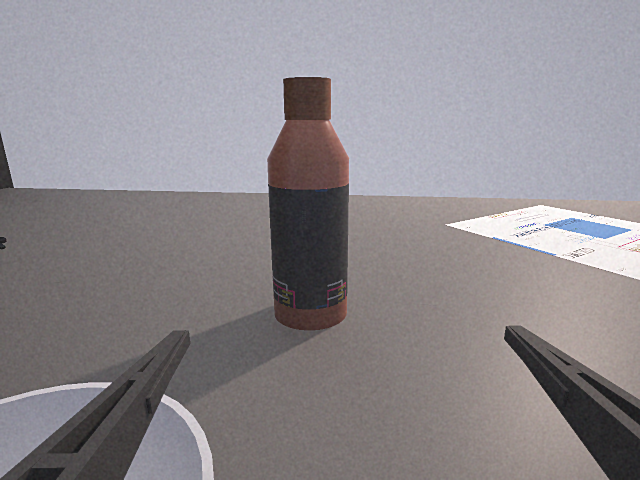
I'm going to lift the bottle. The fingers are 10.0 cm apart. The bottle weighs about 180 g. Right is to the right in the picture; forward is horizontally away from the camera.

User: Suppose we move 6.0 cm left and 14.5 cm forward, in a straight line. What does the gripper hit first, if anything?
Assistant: The bottle

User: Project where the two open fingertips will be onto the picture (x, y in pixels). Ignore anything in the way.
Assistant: (169, 221) and (318, 219)
